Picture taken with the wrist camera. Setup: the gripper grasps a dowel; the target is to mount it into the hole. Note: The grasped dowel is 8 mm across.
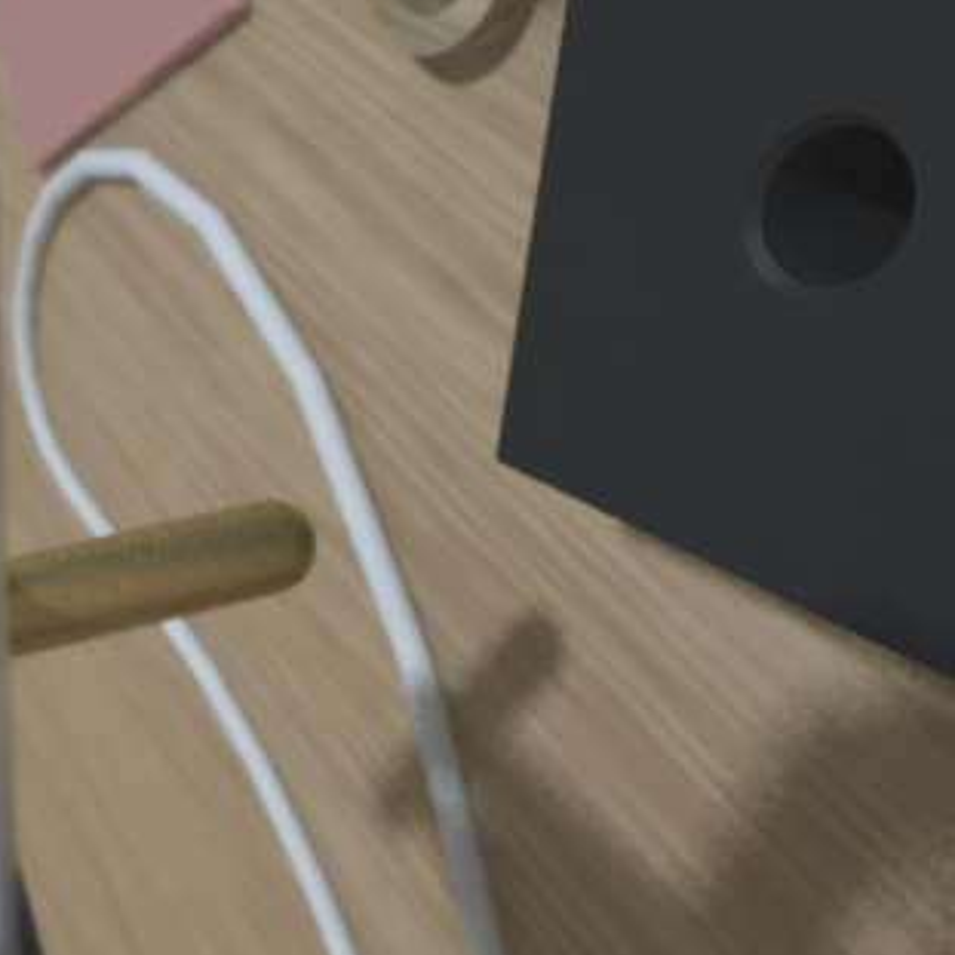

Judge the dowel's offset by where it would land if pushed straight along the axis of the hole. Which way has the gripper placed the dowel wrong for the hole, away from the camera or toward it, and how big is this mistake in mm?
Away from the camera, 33.8 mm.
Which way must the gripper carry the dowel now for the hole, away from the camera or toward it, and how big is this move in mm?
Toward the camera, 33.8 mm.
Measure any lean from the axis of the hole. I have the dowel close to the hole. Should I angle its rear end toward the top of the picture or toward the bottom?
Bottom
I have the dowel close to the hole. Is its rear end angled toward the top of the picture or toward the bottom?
Top
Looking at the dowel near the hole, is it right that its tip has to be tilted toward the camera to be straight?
No
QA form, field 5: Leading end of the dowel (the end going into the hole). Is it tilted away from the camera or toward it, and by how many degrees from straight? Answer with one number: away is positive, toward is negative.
-4°
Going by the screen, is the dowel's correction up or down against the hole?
The correction is up on the screen.
